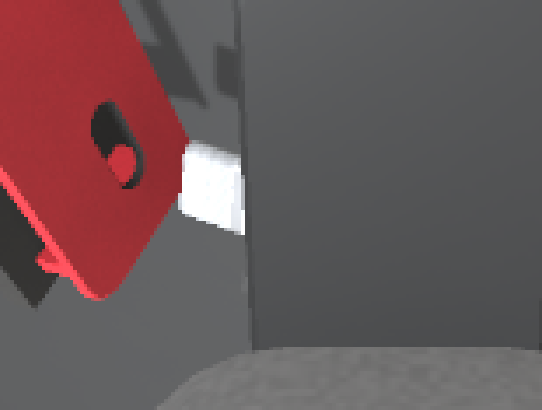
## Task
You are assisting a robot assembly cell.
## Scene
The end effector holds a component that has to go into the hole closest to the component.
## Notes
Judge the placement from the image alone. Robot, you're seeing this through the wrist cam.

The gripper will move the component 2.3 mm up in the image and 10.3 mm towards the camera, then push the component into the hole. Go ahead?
No. Swing the component's tail end 6.9° up in the image and 15.7° towards the camera, pivoting on its tip. Roll it 17.0° counterclockwise, as seen from its tail end. Then make that move, and slide it straight in.
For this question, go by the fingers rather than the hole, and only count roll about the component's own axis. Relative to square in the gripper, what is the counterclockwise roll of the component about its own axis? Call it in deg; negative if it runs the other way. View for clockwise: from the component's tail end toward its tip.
12.8
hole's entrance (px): [119, 146]
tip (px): [187, 175]
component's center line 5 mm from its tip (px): [216, 186]
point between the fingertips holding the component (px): [408, 237]
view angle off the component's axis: 72.6°
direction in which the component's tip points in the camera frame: [-0.94, -0.30, 0.15]
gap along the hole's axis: 6.1 mm
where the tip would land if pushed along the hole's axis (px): [155, 168]
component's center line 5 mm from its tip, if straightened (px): [214, 181]
